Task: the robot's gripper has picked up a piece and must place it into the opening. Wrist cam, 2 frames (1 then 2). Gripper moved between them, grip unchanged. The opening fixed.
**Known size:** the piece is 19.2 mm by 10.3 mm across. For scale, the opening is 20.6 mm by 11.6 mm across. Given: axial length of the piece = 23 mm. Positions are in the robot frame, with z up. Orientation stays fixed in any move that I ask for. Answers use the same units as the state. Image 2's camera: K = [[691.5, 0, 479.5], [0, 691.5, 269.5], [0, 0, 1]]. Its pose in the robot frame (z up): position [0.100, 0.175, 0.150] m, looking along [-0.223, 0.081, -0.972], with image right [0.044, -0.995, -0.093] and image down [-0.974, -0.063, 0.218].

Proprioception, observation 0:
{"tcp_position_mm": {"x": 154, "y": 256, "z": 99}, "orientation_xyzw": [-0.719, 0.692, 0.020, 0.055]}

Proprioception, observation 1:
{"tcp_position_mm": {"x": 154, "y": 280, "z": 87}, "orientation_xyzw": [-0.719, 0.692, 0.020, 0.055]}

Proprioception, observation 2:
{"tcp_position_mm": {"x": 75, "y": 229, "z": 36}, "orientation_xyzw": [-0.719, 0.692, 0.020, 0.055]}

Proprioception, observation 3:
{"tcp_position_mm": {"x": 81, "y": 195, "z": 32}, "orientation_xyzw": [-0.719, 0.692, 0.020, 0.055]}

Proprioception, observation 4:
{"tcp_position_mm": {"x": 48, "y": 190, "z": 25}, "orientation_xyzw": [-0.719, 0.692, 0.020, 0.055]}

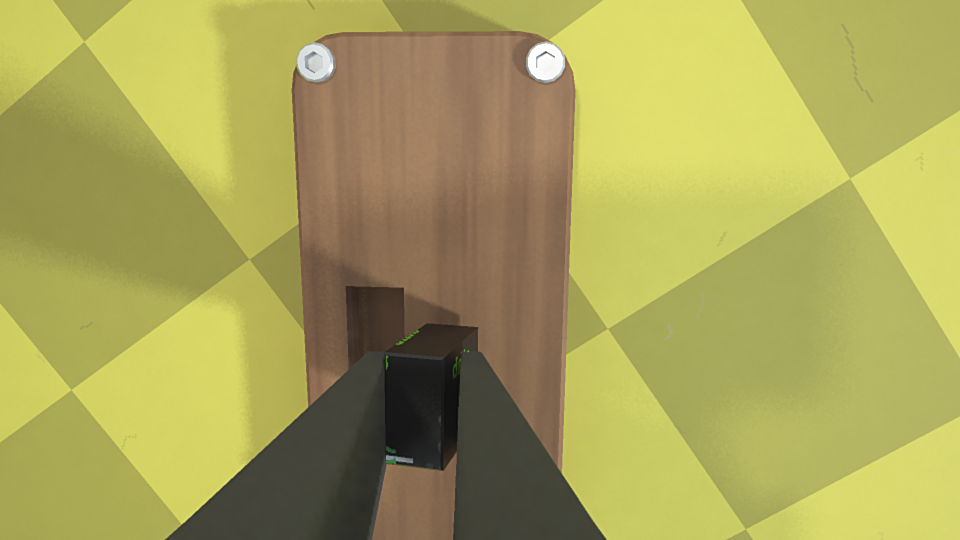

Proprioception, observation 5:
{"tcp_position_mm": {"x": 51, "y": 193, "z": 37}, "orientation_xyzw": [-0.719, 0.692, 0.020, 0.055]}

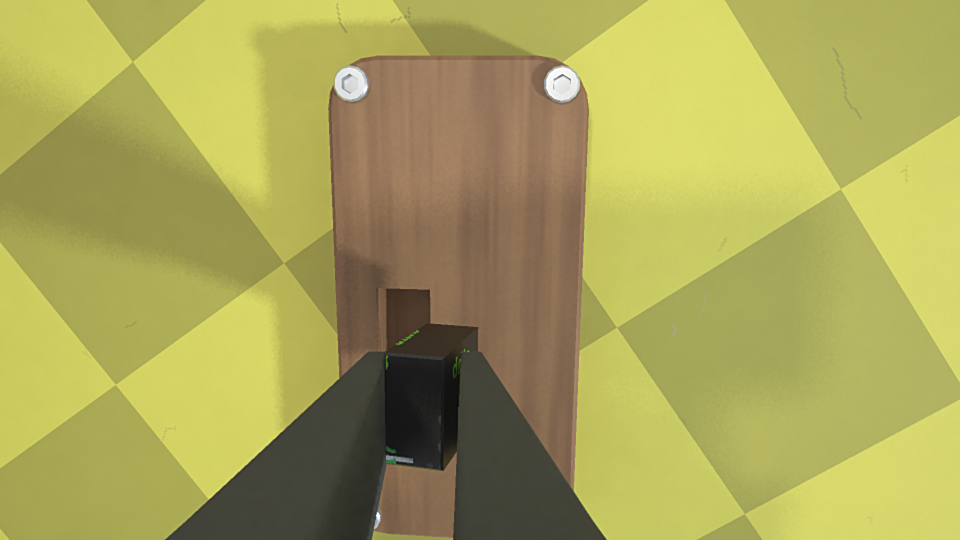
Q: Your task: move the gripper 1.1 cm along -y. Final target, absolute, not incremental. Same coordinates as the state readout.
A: {"x": 51, "y": 182, "z": 37}
